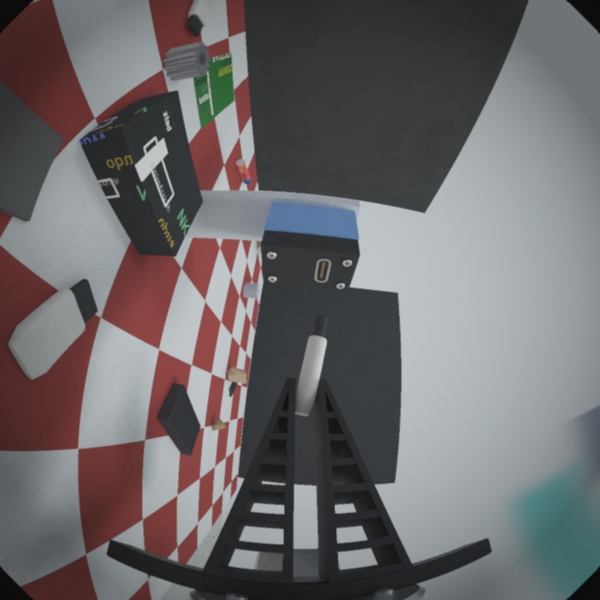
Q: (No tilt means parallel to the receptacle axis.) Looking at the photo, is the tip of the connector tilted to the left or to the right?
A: To the right.
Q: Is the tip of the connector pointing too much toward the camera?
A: Yes
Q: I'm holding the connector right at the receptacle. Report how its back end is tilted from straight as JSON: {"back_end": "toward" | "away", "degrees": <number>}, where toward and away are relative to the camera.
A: {"back_end": "away", "degrees": 6}
